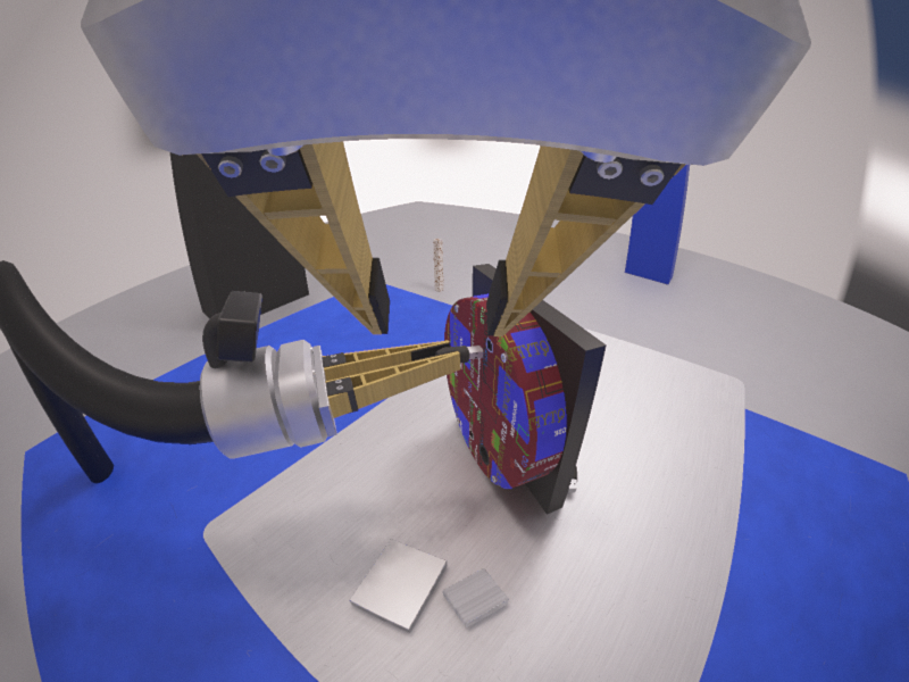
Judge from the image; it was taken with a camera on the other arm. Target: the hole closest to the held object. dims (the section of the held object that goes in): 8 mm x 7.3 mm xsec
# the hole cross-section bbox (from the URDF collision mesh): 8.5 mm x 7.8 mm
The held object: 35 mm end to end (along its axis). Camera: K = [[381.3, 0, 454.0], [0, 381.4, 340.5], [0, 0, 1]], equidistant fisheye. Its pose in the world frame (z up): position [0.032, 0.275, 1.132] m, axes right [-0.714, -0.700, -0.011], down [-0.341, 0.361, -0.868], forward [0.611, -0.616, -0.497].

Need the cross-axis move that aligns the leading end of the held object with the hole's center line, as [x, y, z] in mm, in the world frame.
[3.1, -1.4, 2.1]
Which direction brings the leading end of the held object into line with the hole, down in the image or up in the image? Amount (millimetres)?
up, 3.6 mm
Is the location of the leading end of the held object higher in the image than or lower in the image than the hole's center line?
lower
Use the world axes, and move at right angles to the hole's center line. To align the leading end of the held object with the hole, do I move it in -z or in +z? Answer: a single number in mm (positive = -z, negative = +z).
-2.1
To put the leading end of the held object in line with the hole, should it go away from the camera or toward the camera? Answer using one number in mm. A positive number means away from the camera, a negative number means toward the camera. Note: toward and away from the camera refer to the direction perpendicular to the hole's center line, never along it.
1.6
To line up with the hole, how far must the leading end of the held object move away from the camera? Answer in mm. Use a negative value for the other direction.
1.6
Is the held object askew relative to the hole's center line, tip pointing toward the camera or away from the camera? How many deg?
Can't tell exactly from this view: somewhere between 13° toward and 15° away. I'd look again from closer, or from another side.
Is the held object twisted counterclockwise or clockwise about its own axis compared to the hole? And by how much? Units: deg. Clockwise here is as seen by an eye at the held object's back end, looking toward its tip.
Can't tell exactly from this view: somewhere between 5° clockwise and 45° counterclockwise. A closer look or another angle would help.
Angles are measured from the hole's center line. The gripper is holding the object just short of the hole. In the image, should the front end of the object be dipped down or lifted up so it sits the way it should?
up
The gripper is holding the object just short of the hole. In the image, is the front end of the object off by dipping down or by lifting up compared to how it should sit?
down
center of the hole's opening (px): [489, 345]
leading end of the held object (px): [481, 352]
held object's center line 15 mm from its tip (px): [462, 354]
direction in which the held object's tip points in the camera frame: [0.93, -0.09, 0.36]
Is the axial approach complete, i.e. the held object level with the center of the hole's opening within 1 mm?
no
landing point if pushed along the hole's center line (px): [491, 350]
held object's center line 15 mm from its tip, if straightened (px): [462, 356]
